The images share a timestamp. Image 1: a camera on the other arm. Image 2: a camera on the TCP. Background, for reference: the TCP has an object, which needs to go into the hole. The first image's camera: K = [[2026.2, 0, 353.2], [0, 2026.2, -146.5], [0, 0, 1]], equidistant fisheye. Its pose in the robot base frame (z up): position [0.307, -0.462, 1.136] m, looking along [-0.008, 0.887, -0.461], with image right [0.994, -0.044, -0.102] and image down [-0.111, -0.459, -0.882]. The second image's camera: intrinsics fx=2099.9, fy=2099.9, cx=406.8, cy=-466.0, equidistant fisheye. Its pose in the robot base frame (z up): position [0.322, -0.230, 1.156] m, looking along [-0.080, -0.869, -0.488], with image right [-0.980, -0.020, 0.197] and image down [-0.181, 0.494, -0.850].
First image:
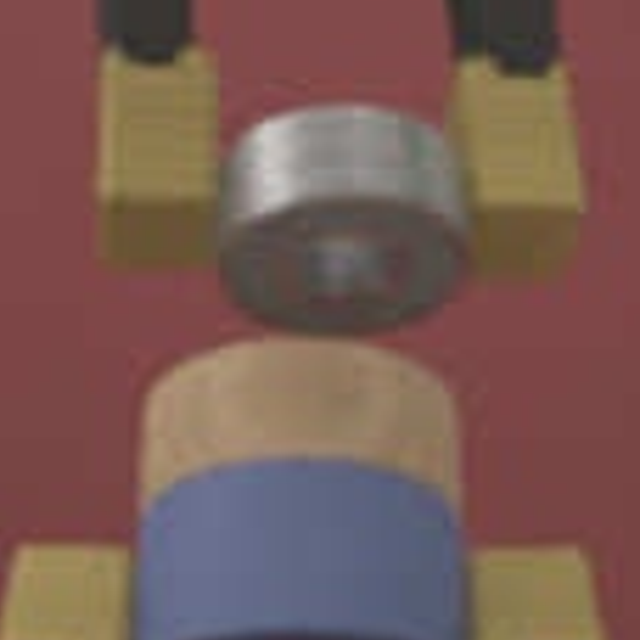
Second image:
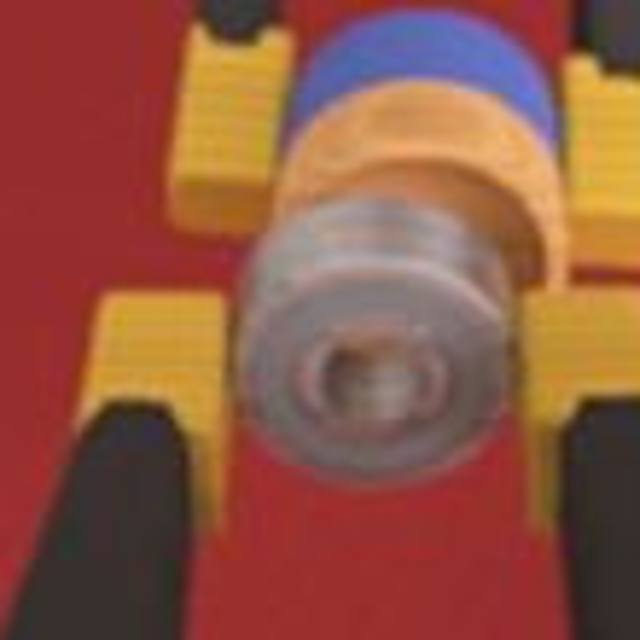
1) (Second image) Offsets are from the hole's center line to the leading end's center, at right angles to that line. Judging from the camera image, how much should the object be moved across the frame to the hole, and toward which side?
3 mm toward the right
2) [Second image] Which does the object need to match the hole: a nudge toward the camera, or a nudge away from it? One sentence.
It needs a nudge away from the camera.
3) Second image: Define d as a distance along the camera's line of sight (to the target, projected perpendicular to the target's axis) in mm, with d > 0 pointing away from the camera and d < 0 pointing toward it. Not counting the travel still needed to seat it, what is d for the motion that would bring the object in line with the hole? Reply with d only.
4
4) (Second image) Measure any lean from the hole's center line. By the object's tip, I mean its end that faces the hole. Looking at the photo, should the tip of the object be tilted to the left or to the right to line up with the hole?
To the right.
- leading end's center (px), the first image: [344, 270]
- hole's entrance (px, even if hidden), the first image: [301, 420]
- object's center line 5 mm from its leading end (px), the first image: [341, 221]
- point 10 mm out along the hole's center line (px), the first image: [301, 316]
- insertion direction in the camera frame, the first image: [0.01, 0.70, -0.72]
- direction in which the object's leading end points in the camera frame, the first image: [0.06, 0.69, -0.72]
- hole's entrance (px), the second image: [417, 267]
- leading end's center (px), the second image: [373, 311]
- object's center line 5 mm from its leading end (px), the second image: [373, 348]
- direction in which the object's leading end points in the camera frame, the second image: [-0.02, -0.23, 0.97]
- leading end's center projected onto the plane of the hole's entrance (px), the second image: [378, 228]
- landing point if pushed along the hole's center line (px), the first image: [346, 398]
